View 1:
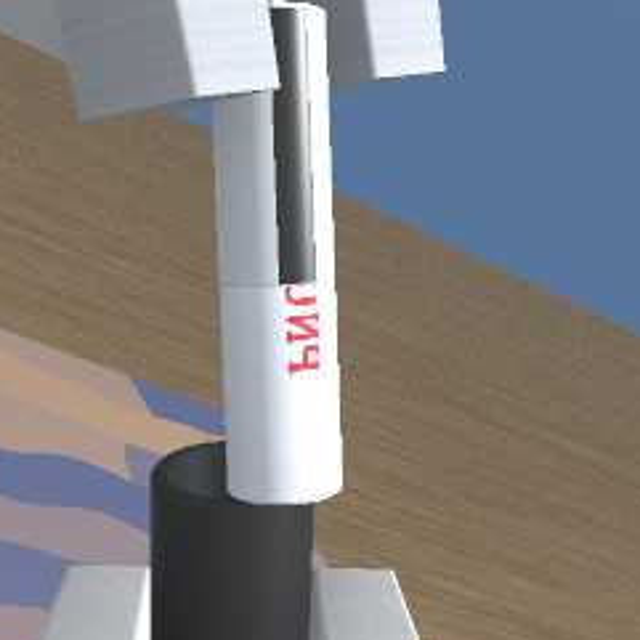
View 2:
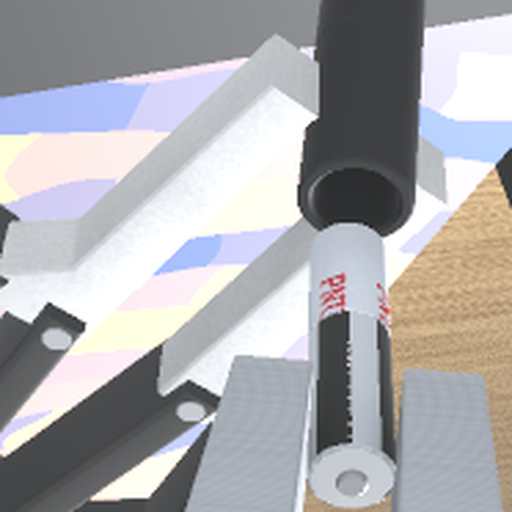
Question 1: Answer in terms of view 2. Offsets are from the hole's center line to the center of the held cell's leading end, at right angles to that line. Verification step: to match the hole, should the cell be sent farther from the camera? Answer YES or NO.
NO

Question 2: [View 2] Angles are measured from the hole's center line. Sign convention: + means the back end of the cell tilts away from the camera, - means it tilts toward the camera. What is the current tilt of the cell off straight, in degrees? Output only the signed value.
-11

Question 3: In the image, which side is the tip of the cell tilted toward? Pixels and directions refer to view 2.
Left

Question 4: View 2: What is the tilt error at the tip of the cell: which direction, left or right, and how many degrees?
Left, 4°
